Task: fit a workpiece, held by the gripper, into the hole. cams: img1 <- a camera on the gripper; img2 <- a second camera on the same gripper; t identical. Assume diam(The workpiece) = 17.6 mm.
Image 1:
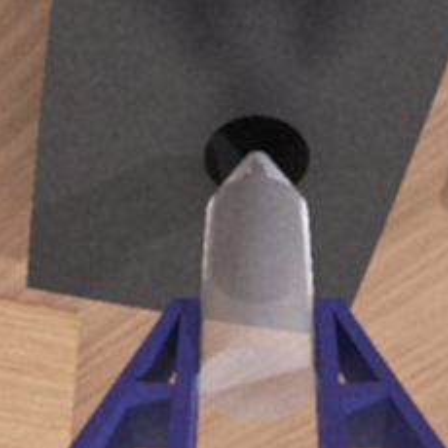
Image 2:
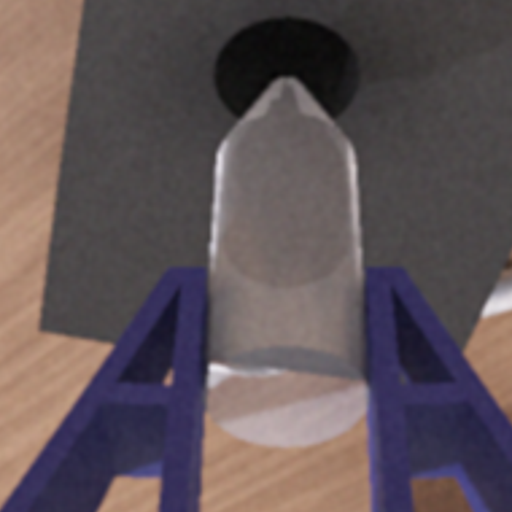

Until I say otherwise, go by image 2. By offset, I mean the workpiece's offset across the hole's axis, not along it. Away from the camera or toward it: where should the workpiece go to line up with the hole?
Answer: Toward it
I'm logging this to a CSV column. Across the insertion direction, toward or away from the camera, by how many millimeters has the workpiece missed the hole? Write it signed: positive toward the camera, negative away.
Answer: -0.9
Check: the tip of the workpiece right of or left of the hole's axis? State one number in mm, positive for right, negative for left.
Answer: 0.0
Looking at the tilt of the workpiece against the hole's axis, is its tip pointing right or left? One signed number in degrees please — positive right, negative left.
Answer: 0.1
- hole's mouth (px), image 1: (256, 159)
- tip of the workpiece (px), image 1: (256, 161)
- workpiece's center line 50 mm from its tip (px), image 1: (257, 364)
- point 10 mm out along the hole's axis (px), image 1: (256, 191)
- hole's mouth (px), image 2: (286, 77)
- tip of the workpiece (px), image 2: (286, 90)
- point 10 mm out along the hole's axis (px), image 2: (286, 122)
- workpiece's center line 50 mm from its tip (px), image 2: (285, 370)
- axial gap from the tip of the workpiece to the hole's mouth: 1.8 mm
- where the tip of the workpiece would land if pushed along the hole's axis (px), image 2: (286, 82)
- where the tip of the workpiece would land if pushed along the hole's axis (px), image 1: (256, 155)
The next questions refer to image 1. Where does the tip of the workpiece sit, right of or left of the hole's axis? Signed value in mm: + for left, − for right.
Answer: 0.0
